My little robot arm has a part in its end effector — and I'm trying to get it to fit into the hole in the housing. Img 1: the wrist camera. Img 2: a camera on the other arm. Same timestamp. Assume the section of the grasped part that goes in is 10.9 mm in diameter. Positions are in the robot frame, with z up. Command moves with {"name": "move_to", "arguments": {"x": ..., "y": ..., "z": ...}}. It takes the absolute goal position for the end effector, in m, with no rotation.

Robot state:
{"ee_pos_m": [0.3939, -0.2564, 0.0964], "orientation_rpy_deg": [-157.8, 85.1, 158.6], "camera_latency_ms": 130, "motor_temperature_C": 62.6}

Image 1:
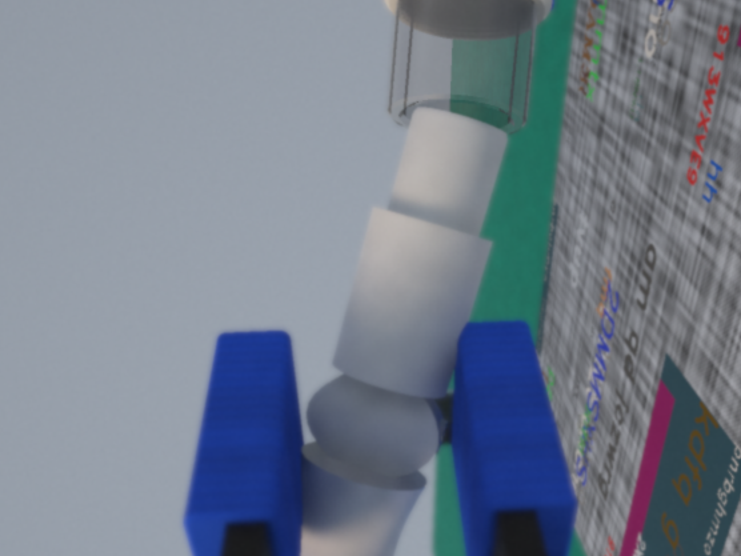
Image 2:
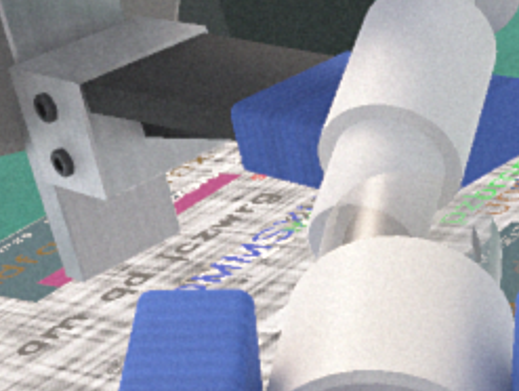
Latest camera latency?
130 ms
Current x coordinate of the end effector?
0.3939 m
